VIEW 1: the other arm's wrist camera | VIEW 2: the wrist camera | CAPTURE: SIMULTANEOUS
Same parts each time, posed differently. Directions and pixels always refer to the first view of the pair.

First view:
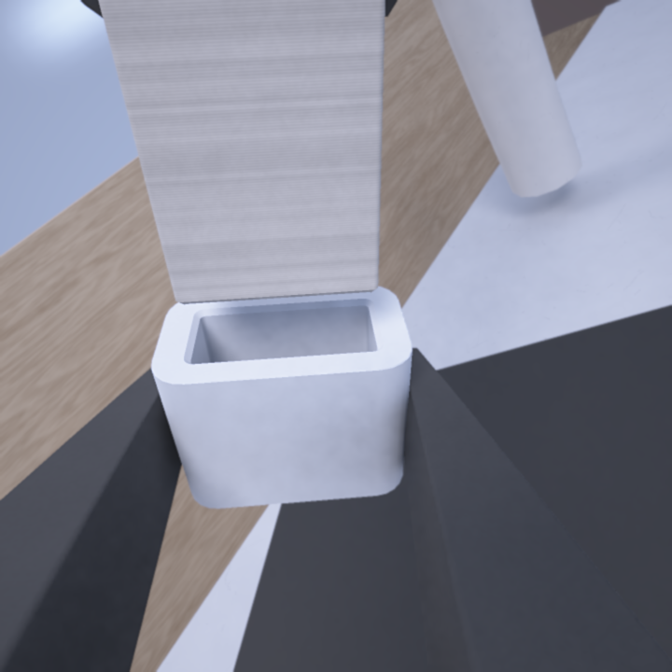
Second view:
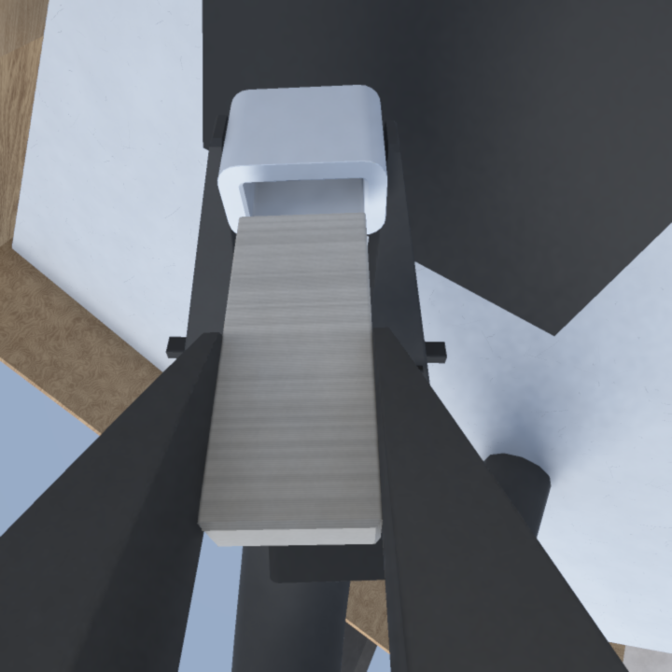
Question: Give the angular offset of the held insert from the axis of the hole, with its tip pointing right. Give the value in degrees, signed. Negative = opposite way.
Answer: 0
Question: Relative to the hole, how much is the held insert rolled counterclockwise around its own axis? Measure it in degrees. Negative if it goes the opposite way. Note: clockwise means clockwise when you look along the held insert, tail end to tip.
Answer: 0
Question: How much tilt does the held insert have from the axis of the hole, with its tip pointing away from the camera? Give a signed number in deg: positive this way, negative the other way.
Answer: 0
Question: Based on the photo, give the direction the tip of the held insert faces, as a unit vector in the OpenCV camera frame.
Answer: [0.03, 0.79, 0.61]

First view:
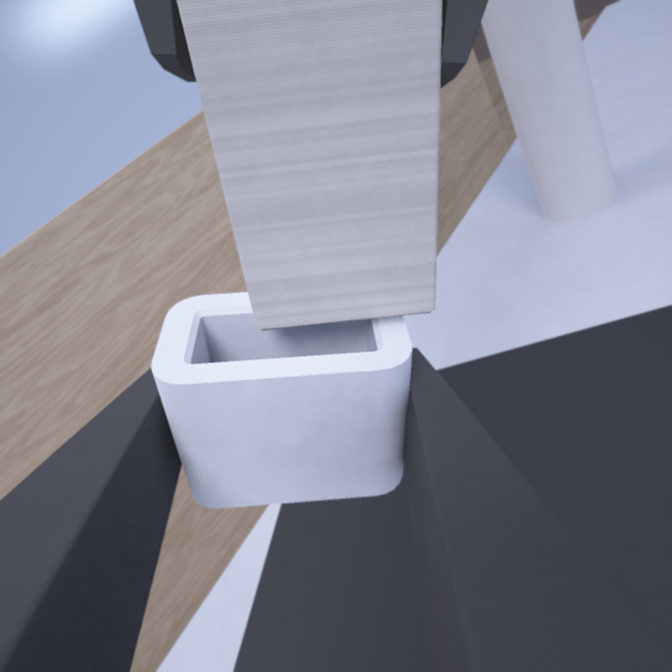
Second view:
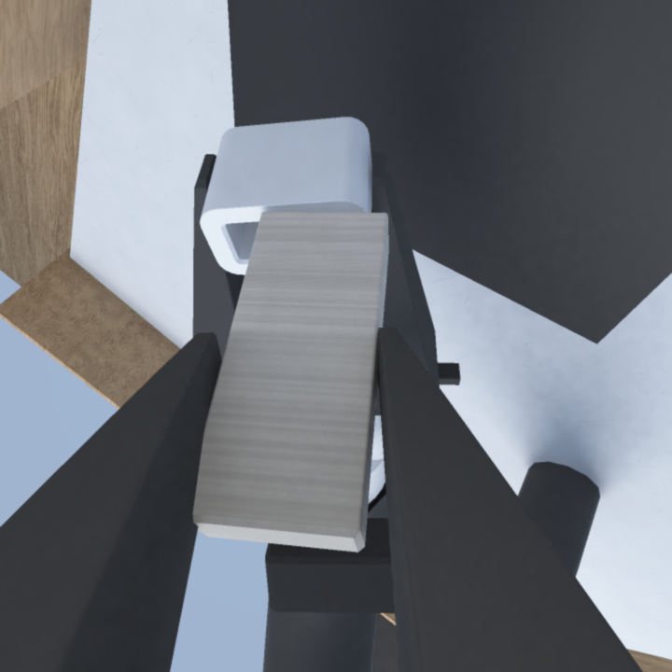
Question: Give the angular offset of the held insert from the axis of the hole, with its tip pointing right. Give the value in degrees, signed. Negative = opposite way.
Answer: 4
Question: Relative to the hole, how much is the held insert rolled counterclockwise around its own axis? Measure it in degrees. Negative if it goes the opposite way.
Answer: -2
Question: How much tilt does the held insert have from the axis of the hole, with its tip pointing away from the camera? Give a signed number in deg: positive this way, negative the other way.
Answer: 0
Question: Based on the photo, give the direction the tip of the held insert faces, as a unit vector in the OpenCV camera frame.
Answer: [0.10, 0.78, 0.62]

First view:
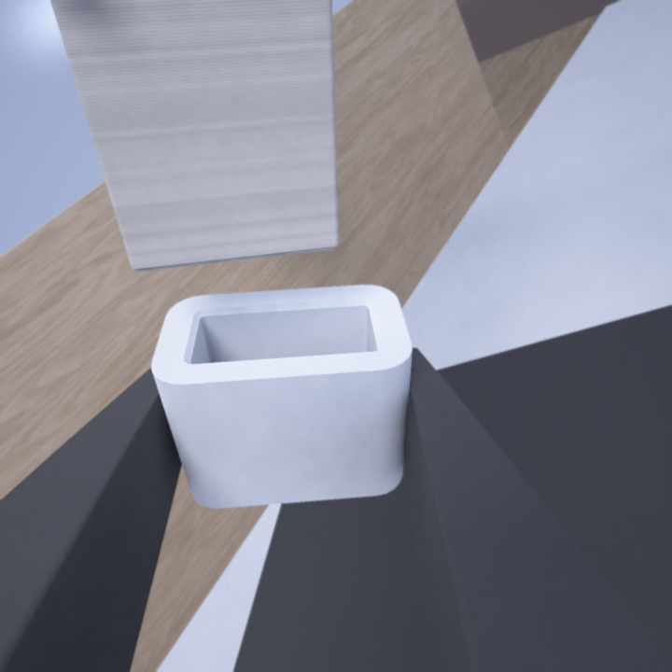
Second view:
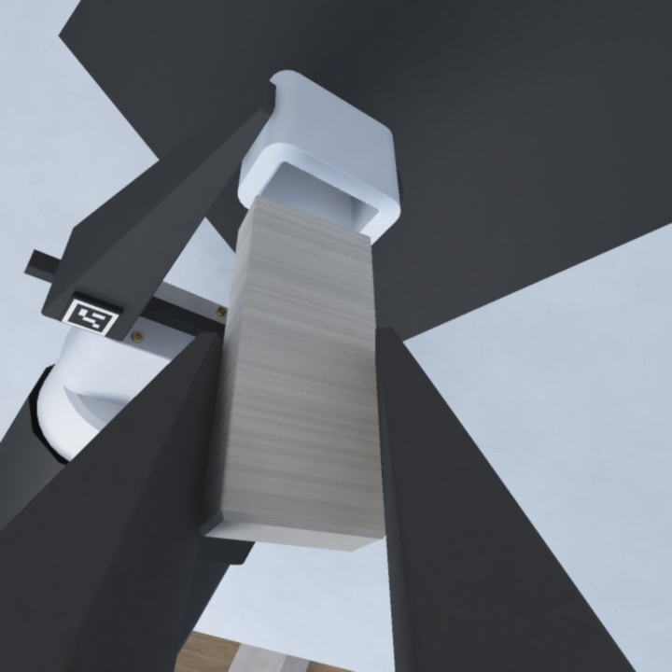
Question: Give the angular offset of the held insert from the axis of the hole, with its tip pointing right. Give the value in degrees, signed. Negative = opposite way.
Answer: 0
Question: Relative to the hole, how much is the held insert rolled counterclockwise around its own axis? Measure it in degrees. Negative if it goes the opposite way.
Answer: 6
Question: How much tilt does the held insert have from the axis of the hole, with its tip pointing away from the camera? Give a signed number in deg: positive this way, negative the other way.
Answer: 0
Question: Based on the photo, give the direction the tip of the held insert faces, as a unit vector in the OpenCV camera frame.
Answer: [0.03, 0.79, 0.61]
